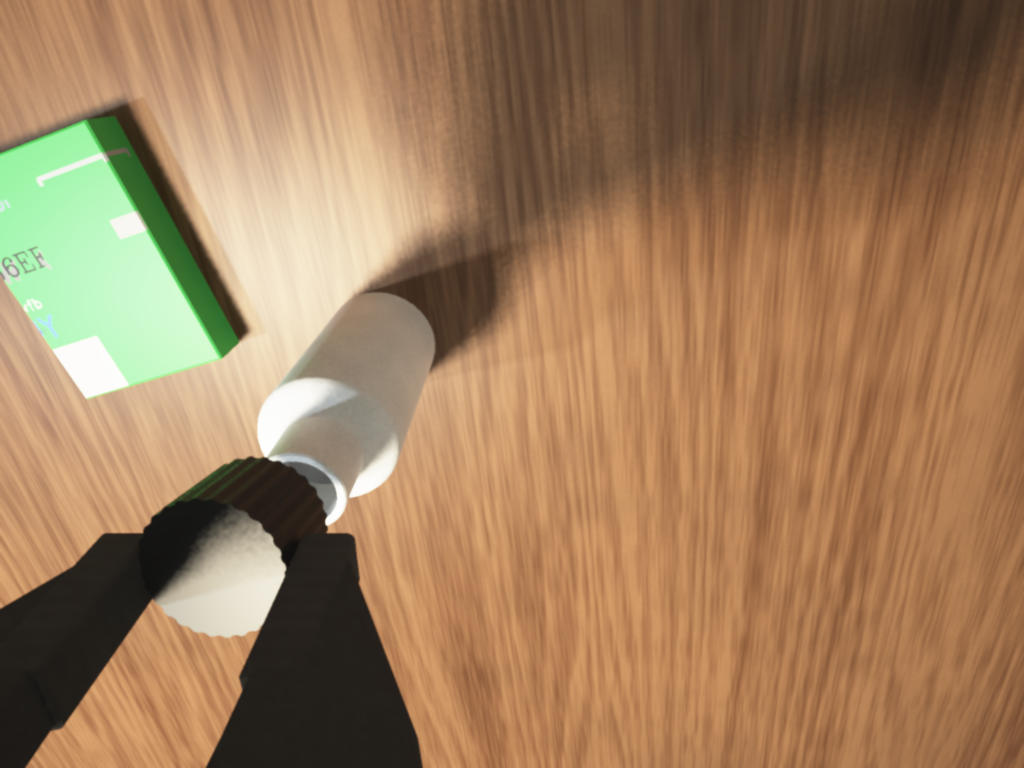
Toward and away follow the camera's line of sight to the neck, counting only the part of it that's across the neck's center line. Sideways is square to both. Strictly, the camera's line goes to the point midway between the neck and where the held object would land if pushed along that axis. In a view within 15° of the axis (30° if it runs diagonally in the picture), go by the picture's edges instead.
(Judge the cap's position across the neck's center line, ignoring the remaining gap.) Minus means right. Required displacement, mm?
-3.6 mm
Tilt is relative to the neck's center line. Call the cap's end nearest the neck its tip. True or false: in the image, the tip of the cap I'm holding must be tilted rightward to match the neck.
False
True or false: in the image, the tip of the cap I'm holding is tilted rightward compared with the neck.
True
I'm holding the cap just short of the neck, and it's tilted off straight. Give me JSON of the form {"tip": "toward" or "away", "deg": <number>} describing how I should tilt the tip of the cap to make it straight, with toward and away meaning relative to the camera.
{"tip": "toward", "deg": 9}
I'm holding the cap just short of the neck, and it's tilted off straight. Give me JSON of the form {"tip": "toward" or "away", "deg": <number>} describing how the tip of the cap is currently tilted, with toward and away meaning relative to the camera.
{"tip": "away", "deg": 9}
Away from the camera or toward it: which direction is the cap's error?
Toward the camera.
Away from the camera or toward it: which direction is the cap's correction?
Away from the camera.
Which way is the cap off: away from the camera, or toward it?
toward
